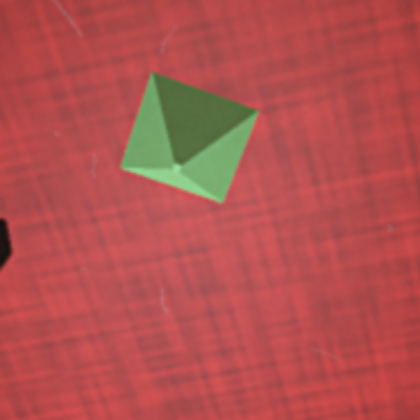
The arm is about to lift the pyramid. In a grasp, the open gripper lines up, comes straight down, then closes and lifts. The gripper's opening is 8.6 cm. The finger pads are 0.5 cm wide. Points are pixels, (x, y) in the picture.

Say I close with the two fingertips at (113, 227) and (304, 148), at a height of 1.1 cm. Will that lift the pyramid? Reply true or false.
false
